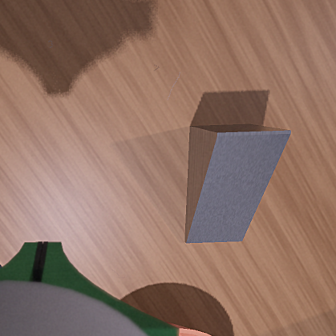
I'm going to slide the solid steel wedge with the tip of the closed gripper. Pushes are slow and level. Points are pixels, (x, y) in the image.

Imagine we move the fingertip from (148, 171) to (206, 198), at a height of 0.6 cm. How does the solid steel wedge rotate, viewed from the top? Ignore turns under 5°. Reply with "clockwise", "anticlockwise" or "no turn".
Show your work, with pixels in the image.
In the image, it goes mostly right.
The center of mass is at (226, 172). Projected to the push's height, it's at (220, 170).
The push's line passes below the center of mass.
Pushing right, below the center of mass, turns it counterclockwise.
Answer: anticlockwise
